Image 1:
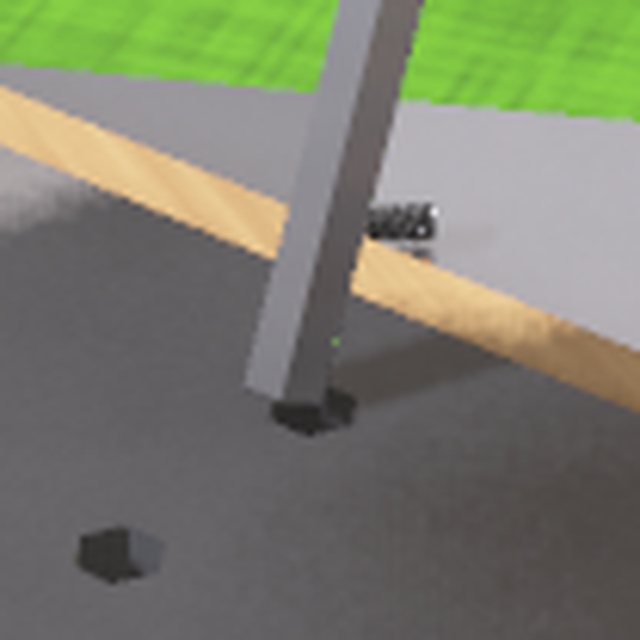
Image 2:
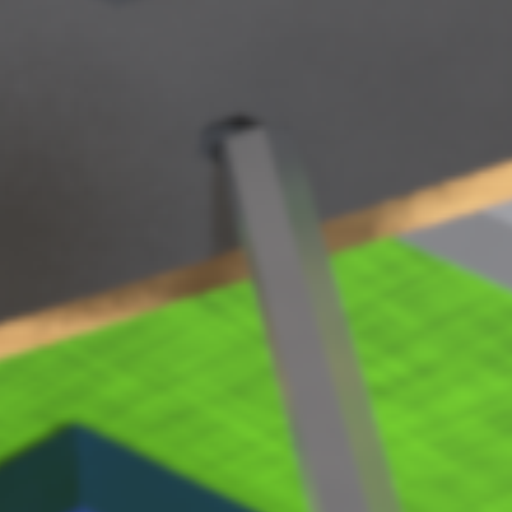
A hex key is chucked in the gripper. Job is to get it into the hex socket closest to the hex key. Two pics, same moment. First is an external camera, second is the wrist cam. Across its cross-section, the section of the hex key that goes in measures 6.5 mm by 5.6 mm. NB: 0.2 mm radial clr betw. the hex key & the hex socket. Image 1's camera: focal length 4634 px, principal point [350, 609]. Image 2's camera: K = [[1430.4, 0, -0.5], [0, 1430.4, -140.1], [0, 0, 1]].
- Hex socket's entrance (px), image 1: [313, 409]
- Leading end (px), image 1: [283, 393]
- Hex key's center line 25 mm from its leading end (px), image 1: [367, 58]
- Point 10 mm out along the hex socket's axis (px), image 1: [313, 291]
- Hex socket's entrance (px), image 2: [235, 141]
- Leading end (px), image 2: [254, 137]
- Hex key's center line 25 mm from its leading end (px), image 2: [341, 459]
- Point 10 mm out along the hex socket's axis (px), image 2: [251, 241]
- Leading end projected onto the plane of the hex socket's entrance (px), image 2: [252, 128]
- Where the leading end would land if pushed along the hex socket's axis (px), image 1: [283, 405]
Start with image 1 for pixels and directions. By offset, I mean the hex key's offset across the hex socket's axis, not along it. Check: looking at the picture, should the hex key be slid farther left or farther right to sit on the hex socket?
Farther right
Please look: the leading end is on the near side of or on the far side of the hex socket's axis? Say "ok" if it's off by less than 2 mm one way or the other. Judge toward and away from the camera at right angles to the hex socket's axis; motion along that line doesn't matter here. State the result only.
ok
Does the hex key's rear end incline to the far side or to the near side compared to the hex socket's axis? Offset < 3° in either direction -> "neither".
Far side
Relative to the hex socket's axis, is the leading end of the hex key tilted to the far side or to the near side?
Near side
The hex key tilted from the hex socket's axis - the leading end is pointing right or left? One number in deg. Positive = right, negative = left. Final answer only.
-13.4
